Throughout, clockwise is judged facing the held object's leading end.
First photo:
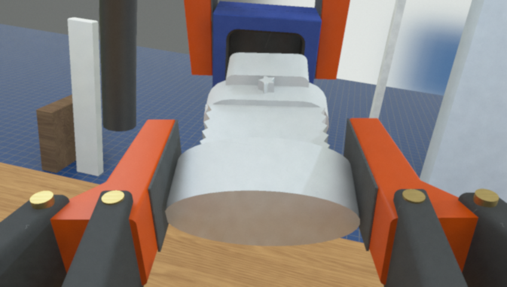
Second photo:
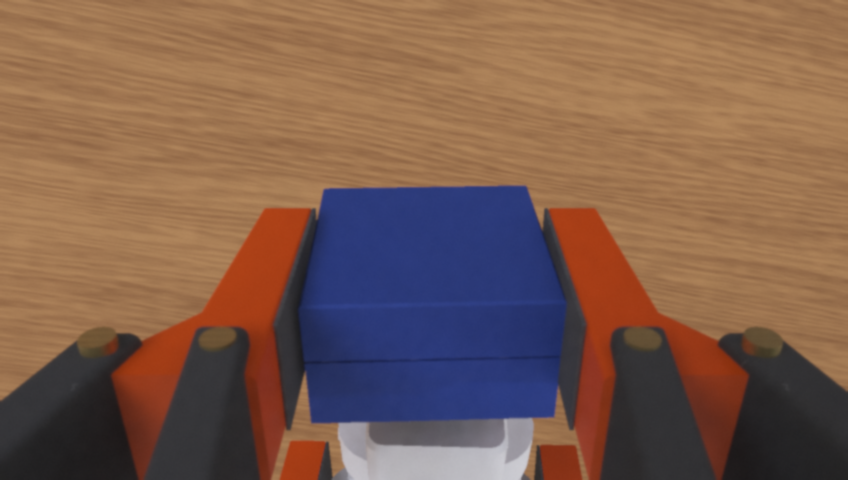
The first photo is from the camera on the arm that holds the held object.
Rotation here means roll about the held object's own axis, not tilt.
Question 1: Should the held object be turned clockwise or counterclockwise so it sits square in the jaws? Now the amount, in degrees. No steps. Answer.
clockwise, 1°
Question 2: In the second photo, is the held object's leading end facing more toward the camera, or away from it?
toward
